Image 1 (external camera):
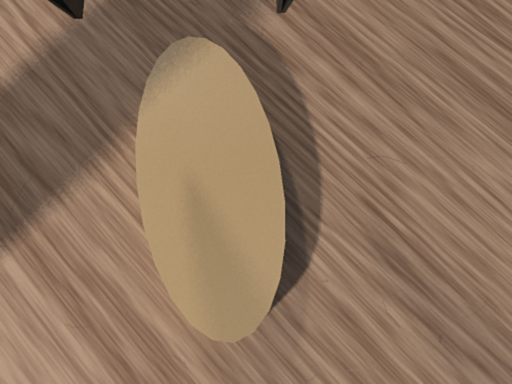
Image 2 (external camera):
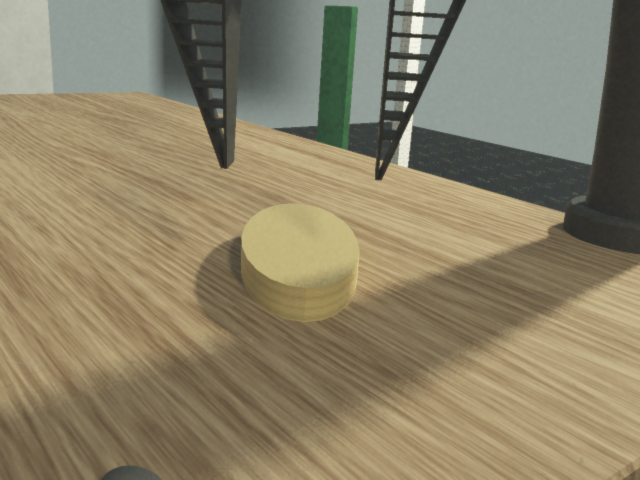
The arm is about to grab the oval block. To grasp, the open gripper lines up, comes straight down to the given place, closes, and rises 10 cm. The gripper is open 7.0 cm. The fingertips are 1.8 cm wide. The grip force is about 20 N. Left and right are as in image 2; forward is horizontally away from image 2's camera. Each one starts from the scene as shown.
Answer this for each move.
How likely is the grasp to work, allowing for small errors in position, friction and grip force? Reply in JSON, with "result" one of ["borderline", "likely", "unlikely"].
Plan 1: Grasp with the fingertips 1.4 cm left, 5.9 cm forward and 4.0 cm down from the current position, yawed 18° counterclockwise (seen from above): {"result": "unlikely"}
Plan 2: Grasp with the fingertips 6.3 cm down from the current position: {"result": "likely"}
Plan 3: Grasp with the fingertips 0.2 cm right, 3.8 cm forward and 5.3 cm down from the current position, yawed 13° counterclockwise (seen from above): {"result": "borderline"}
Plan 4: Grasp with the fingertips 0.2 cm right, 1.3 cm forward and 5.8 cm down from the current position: {"result": "likely"}
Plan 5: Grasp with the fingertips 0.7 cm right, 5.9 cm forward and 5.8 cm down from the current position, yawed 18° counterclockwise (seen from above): {"result": "unlikely"}
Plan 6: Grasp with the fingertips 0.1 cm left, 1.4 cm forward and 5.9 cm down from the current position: {"result": "likely"}
